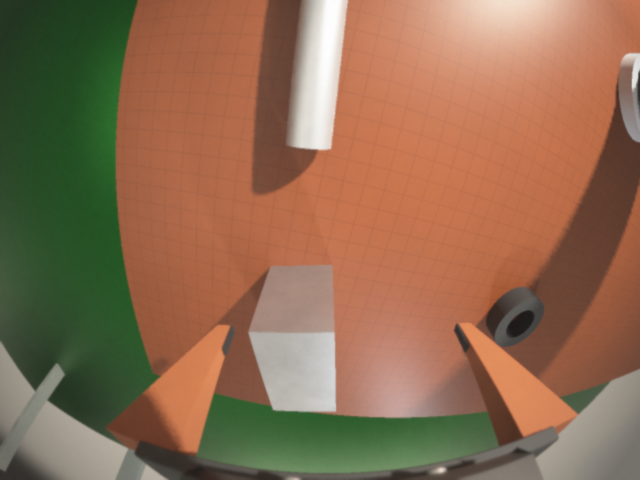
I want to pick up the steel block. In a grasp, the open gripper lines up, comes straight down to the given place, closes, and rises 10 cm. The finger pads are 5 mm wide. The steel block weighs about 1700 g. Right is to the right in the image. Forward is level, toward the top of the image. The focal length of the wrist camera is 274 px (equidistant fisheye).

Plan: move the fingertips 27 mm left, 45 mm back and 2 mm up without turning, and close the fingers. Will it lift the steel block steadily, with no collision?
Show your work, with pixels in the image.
Open fingertips: (206, 380) and (387, 388)
Their height above the table: 73 mm
Way in: clear.
Between the pads: nothing. They close 8 mm short of it.
Answer: No.
